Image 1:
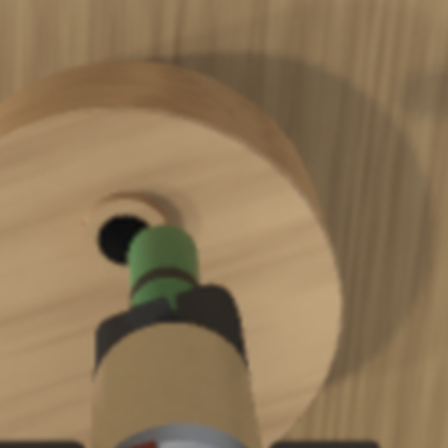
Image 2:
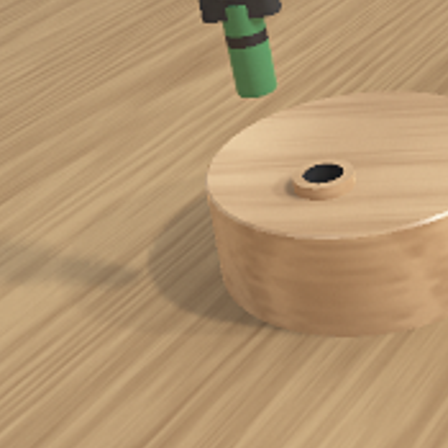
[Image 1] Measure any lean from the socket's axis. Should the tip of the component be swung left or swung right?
It should be swung right.
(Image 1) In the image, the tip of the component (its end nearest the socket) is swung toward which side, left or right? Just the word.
left
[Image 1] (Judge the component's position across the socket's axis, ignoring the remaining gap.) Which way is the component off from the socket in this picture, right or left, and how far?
Right, 5.4 mm
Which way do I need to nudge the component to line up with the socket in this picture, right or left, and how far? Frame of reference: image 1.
Left, 5.4 mm
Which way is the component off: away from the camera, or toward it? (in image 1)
toward
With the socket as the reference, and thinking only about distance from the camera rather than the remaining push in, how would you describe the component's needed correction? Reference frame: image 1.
Further from the camera
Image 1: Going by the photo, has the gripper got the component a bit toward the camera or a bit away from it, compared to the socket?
A bit toward the camera, 11.5 mm.
